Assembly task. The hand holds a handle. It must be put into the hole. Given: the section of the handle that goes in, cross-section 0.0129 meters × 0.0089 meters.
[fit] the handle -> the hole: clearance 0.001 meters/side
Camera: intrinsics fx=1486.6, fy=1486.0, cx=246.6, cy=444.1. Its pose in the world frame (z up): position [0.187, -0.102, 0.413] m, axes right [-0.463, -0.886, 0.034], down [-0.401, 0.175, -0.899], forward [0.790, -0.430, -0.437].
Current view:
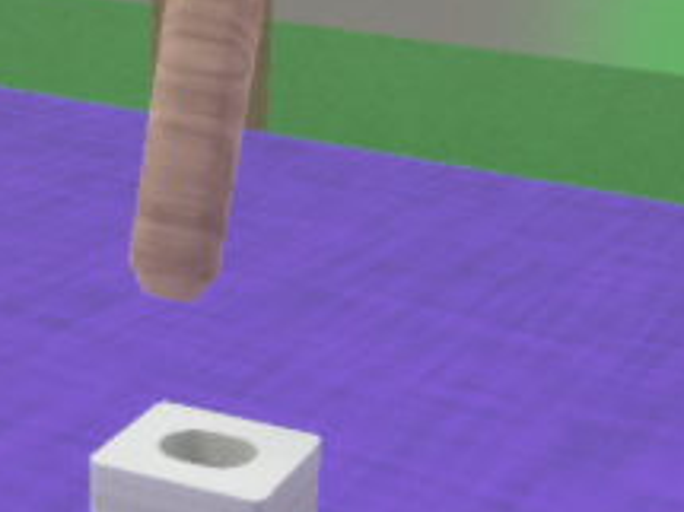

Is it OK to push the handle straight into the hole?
No. Tilt the handle's rear end 7.8° to the left and 2.6° toward the viewer, pivoting on its leading end. Roll it 13.7° clockwise, as seen from its rear end. Shift the handle 5.9 mm to the right and 3.9 mm toward the viewer. Then guide it straight in.
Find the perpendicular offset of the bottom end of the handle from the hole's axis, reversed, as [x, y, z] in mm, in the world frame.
[-6.1, -3.6, 0.0]
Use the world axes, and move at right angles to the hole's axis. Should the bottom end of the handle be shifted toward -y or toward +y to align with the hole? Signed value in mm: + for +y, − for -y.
-3.6
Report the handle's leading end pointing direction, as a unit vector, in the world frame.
[0.02, 0.14, -0.99]
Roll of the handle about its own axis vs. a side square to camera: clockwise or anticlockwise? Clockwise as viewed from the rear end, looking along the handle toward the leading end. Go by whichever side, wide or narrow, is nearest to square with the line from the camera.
clockwise
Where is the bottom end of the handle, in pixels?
(169, 294)
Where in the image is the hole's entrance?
(207, 448)
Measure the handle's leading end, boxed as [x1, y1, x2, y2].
[142, 286, 196, 302]
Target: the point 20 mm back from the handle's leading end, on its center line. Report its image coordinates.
(191, 155)
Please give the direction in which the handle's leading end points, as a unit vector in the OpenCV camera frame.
[-0.17, 0.91, 0.39]
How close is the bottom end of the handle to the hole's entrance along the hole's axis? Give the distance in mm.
22.3 mm
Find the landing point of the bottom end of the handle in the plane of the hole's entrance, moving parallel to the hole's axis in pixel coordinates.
(167, 436)
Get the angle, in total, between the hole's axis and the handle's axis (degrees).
8.3
